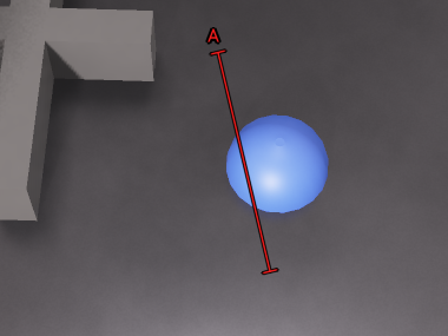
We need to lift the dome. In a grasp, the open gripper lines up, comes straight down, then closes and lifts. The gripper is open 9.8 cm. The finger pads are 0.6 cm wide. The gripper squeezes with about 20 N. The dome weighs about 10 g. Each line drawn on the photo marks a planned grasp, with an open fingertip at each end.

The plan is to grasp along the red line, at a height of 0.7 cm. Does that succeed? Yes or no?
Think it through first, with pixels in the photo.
Open fingertips: [218, 52] and [269, 271]
Way in: clear.
The fingers overlap it by 1.0 cm from their tips.
They meet a corner or a slope.
That's too steep for friction to hold.
Answer: No
